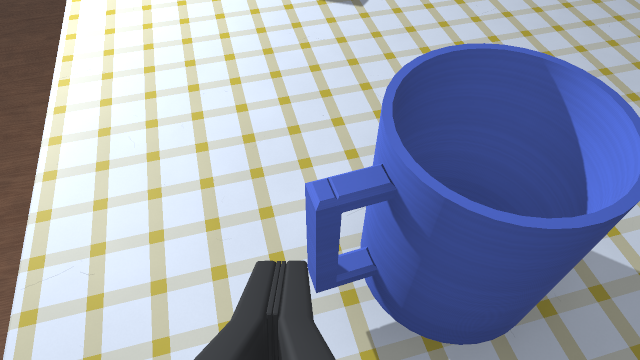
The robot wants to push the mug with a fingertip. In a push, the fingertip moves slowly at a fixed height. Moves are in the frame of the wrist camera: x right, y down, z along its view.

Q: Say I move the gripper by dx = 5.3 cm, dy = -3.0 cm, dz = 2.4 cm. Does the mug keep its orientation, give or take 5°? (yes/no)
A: yes

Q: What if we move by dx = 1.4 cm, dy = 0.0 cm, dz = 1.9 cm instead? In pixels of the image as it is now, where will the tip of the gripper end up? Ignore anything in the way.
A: (328, 278)

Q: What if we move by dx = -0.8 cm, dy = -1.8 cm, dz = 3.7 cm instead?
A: (269, 219)

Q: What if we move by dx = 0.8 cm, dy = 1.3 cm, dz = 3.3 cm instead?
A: (311, 304)

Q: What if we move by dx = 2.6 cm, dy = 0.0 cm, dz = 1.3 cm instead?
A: (365, 282)

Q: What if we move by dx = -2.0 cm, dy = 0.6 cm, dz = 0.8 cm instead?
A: (221, 303)

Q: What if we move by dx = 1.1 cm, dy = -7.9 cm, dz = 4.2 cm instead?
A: (319, 65)
